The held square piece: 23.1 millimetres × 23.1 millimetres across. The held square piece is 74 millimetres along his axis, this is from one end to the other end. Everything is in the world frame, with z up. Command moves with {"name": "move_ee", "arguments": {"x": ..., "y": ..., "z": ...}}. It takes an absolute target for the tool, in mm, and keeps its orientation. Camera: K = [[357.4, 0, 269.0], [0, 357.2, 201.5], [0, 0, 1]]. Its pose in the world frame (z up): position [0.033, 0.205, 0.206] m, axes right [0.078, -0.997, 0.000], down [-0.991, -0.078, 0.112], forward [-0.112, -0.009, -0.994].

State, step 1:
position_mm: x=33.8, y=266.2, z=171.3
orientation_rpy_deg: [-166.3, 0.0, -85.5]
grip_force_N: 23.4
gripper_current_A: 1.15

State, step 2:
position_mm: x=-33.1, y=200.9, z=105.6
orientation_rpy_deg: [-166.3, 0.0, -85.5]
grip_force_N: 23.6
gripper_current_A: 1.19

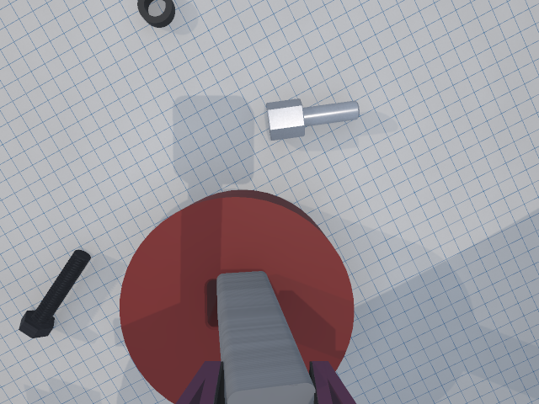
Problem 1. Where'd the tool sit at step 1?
x=33.8, y=266.2, z=171.3

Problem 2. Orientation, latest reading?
[-166.3, 0.0, -85.5]

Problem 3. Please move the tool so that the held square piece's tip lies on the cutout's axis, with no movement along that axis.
{"name": "move_ee", "arguments": {"x": -39.5, "y": 206.0, "z": 105.6}}
